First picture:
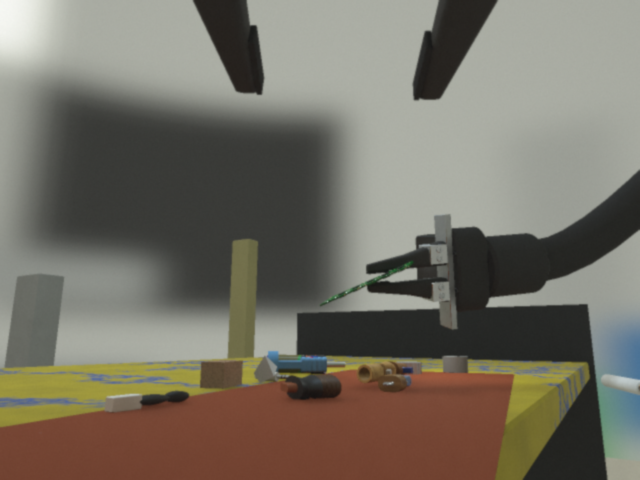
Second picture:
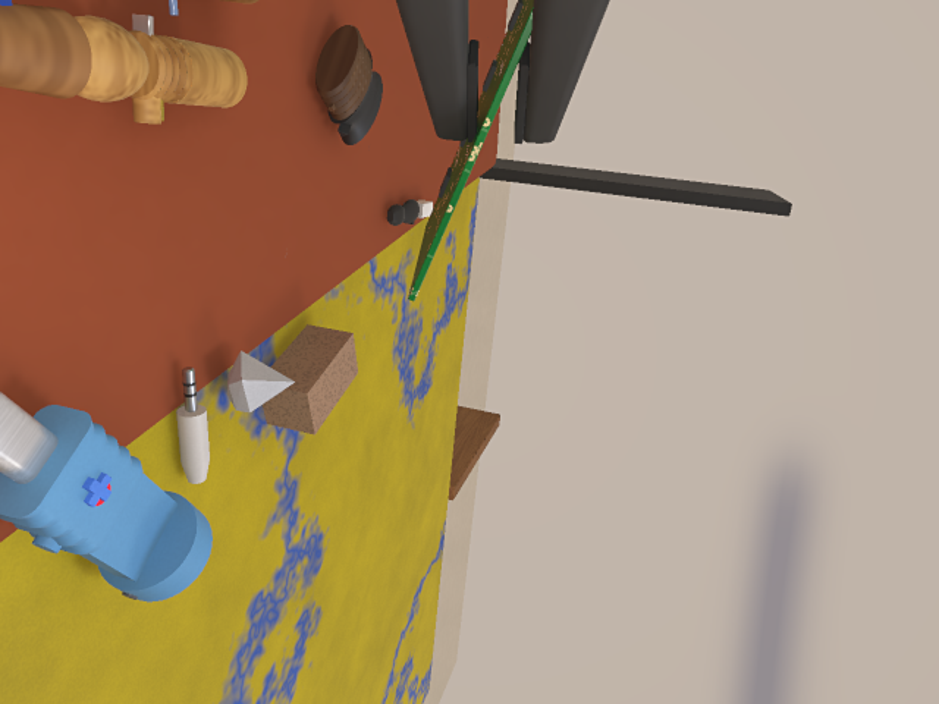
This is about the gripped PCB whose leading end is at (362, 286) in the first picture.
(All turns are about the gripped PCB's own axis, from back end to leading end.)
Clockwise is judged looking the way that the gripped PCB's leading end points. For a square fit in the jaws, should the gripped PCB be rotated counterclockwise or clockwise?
Counterclockwise
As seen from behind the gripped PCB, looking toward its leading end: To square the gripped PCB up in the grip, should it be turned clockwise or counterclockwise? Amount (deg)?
22 degrees counterclockwise
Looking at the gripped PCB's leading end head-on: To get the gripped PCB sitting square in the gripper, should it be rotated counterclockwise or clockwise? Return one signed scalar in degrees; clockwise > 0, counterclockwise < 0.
22
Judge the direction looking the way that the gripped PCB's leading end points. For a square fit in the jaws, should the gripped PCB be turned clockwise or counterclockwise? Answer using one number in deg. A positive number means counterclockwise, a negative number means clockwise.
22
